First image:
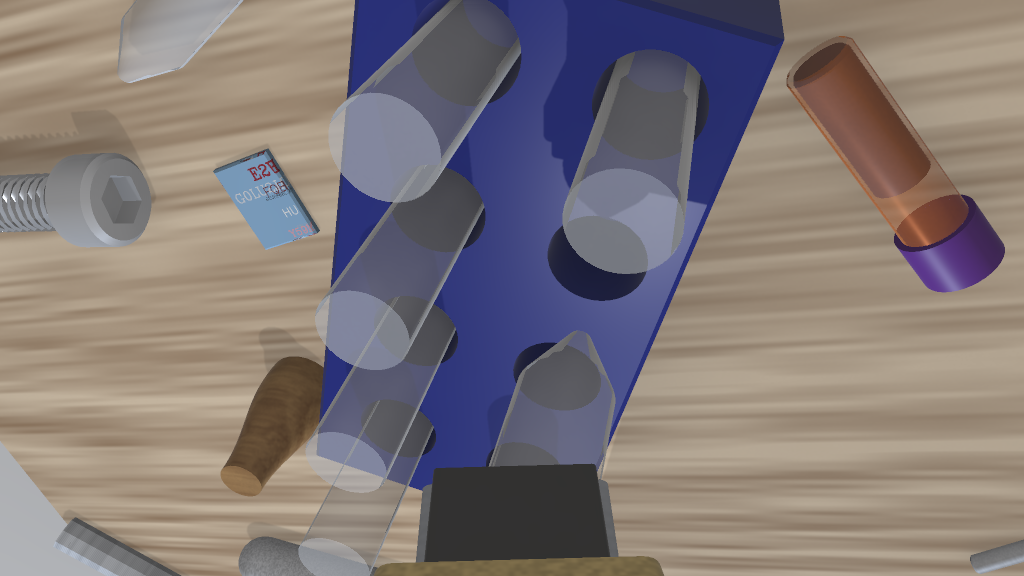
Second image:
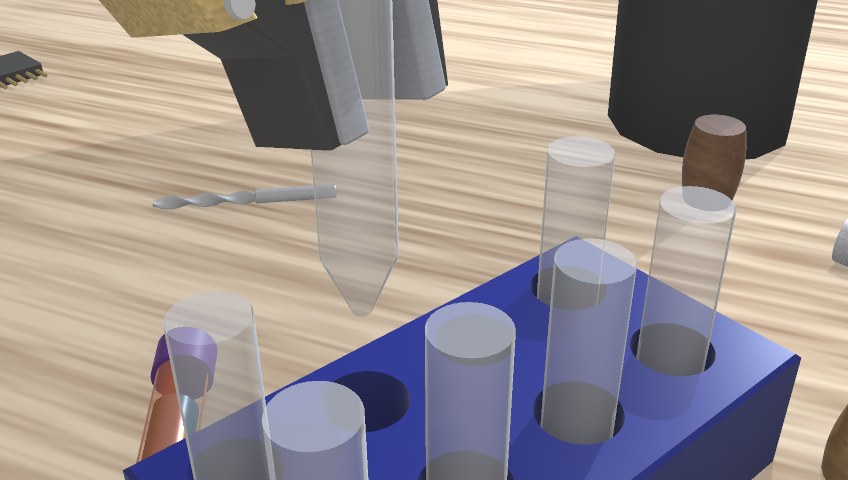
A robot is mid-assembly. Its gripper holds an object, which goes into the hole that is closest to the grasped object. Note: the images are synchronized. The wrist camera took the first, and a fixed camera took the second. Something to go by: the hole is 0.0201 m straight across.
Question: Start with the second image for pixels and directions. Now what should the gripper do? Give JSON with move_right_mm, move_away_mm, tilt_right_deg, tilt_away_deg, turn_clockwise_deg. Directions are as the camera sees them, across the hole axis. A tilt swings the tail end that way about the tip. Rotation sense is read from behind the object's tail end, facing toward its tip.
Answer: {"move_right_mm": -0.4, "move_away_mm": -1.1, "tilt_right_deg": 0, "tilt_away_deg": 0, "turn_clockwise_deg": 0}
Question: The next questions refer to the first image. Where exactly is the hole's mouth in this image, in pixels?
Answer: [597, 259]
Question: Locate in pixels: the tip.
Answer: [579, 339]
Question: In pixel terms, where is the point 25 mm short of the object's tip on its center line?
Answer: [553, 442]
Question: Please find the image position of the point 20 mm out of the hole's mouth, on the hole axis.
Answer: [581, 319]
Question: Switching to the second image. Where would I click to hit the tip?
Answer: [362, 310]
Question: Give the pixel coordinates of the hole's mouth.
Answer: [365, 400]
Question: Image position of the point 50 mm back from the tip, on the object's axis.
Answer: [350, 91]
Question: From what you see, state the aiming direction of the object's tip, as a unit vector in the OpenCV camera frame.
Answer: [0.01, 0.84, 0.54]
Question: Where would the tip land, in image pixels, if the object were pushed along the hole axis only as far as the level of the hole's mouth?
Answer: [366, 396]
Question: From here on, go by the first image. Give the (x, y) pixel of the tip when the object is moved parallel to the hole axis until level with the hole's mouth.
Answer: [599, 264]
